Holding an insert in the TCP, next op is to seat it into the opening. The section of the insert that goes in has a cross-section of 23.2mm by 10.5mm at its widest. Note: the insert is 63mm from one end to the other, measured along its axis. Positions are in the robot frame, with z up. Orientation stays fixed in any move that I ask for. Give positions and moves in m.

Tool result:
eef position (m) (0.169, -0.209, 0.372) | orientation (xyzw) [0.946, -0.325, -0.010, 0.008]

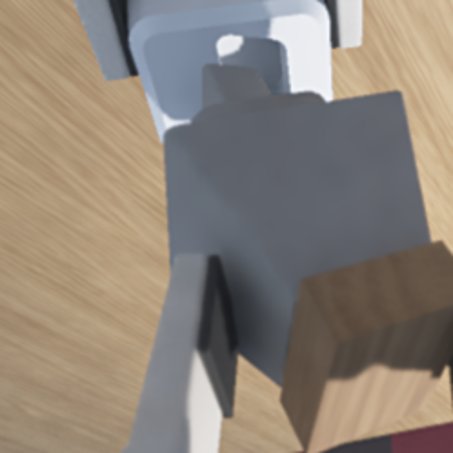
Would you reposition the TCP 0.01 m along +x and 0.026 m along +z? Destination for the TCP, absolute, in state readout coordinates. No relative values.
(0.179, -0.209, 0.398)
